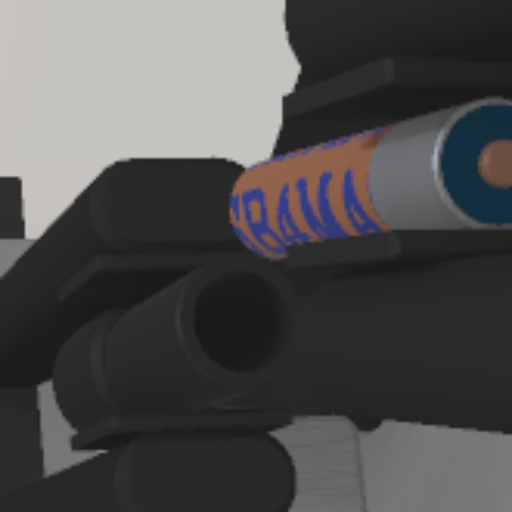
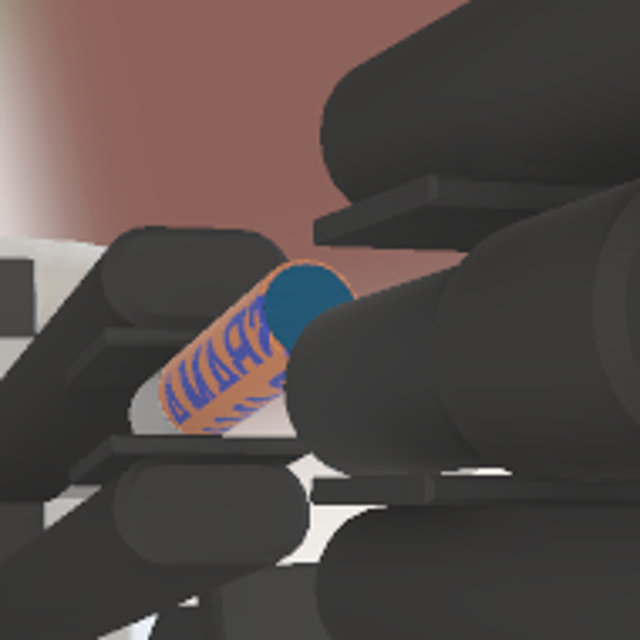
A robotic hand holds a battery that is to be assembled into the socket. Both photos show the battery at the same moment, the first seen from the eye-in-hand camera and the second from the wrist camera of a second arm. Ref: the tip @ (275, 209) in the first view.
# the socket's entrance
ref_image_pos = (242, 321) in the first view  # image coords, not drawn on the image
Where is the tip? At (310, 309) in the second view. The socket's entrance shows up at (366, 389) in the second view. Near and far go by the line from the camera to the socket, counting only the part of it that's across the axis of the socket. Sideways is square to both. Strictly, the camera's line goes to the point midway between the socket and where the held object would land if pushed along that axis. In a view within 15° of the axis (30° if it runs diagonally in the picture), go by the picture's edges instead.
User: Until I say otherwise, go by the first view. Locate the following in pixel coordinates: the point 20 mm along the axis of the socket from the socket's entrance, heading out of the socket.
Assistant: (314, 287)

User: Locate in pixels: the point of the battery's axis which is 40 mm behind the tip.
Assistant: (471, 170)

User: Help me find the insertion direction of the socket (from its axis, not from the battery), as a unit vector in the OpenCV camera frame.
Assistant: [-0.19, 0.17, 0.97]

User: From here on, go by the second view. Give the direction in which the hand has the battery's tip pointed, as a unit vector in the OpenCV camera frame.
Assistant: [0.17, -0.19, -0.97]

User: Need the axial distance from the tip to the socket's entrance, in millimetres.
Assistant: 16.0 mm

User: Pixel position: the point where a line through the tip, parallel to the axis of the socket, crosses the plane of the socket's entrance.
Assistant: (383, 285)

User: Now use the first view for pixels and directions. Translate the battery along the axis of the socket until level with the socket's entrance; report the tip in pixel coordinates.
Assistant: (221, 243)

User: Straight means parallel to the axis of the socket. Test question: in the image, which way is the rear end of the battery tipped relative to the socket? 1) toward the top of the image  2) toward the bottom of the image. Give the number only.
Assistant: 2

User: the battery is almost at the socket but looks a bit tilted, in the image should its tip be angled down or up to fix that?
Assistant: its tip should be angled down.

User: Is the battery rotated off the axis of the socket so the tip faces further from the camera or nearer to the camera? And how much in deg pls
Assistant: further, 5°
